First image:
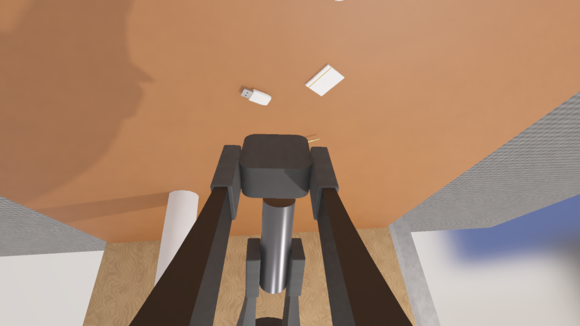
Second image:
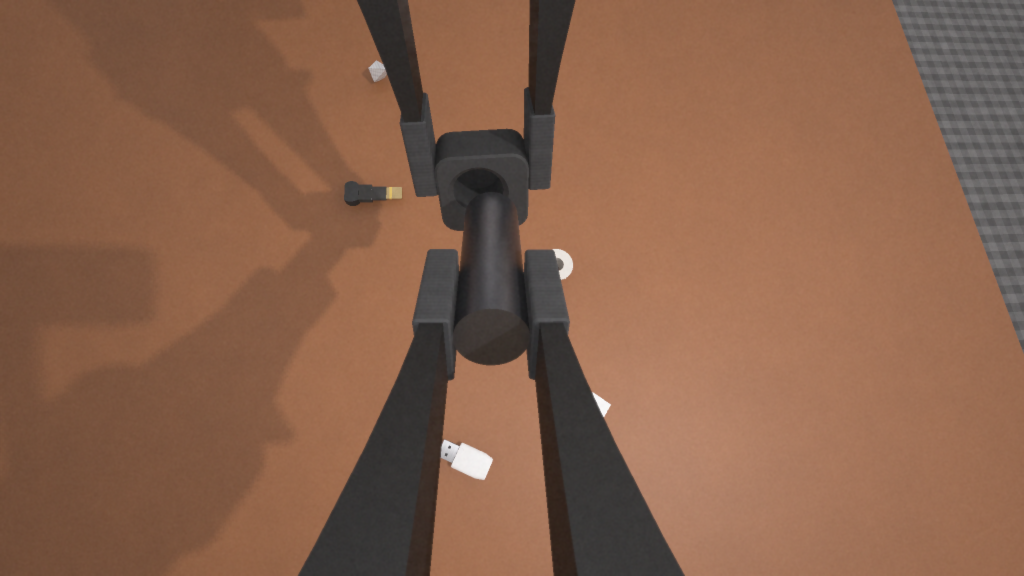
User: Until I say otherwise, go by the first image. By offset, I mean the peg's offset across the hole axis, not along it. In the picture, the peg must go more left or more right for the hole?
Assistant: More left
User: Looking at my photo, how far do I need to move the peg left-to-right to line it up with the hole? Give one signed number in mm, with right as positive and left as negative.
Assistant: -4 mm
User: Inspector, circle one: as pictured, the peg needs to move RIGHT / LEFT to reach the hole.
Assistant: Left
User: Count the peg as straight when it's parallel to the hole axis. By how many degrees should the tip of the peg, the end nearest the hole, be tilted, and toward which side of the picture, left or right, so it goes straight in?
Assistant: 2° to the left
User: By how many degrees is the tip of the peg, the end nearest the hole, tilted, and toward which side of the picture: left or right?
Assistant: 2° to the right
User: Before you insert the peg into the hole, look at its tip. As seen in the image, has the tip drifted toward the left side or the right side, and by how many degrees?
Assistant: The right side, 2 degrees
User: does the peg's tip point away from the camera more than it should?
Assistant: yes
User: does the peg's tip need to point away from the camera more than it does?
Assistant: no
